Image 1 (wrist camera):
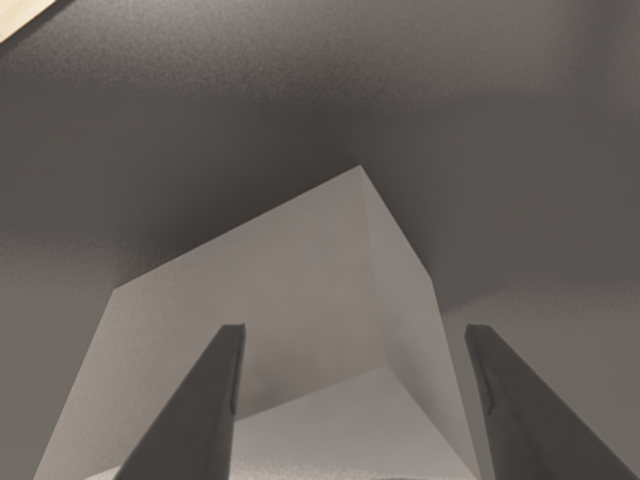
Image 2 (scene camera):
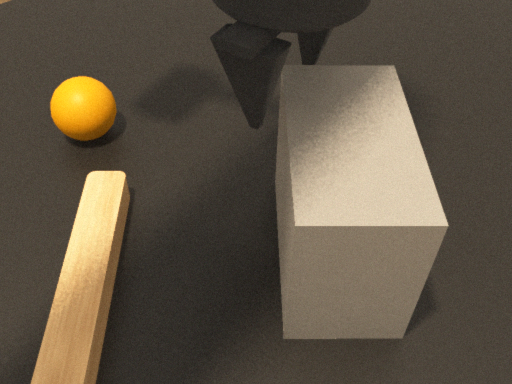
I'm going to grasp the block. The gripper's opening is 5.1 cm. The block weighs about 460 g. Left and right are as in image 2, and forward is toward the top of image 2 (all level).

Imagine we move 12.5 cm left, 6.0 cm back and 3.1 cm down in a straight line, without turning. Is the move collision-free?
Yes.
